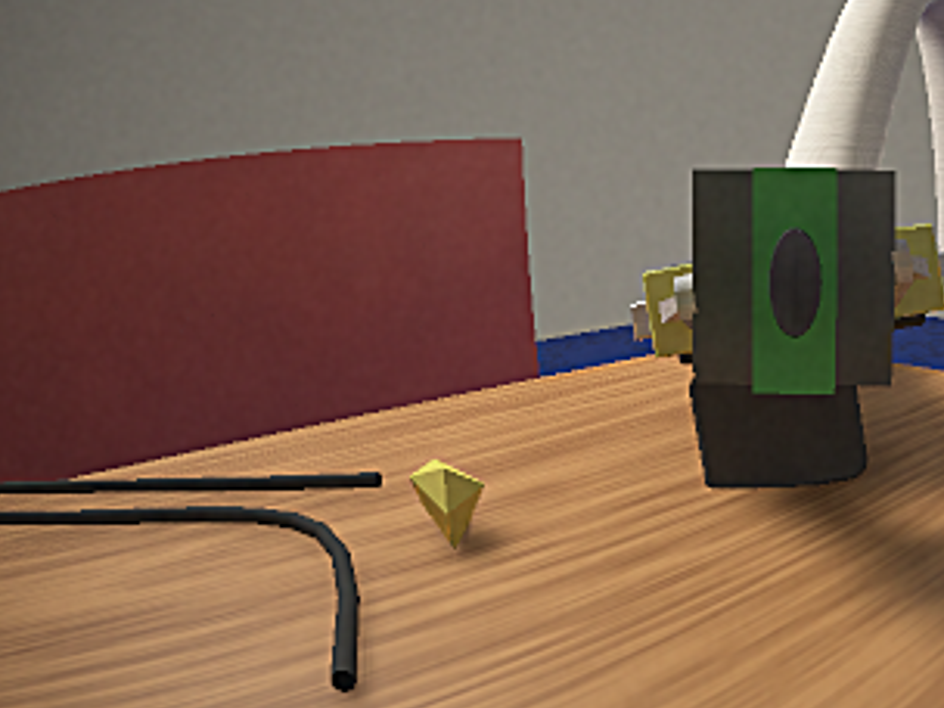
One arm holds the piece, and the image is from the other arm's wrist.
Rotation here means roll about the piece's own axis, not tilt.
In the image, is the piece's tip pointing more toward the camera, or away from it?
toward
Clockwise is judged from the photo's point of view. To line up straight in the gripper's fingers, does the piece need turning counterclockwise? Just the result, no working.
yes
